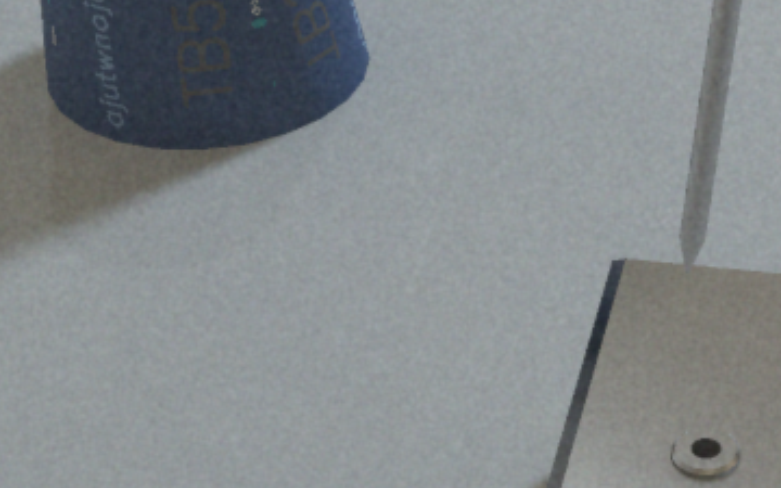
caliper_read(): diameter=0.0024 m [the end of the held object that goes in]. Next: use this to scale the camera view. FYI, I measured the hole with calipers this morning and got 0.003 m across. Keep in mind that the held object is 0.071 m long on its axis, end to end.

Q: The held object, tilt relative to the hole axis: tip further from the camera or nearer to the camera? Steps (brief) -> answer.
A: Tip at [687, 272]
20 mm back along its center line: [717, 69]
If it were straight, that would be at [687, 79]
The difference has a component of 13.1 px further from the camera
At about 6.18 px/mm, that's 13.1 / 6.18 = 2.1 mm
Its upper end leans asin(2.1 / 20) = 6° that way, so its tip points nearer to the camera
So: nearer
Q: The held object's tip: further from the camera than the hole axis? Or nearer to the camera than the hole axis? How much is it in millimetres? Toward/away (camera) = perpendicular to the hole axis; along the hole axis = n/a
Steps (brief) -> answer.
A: Tip at [687, 272], hole at [705, 448]
Gap along the axis ≈ 18.6 mm
Pushed straight in, it lands at [686, 425]
Its miss has a component of 22.6 px further from the camera
Scale that way ≈ 6.77 px/mm
Offset = 22.6 / 6.77 = 3.3 mm
So: 3.3 mm further
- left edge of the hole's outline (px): [690, 448]
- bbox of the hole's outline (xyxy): [690, 438, 721, 458]
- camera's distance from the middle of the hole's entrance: 18.1 cm
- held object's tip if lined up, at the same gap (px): [707, 295]
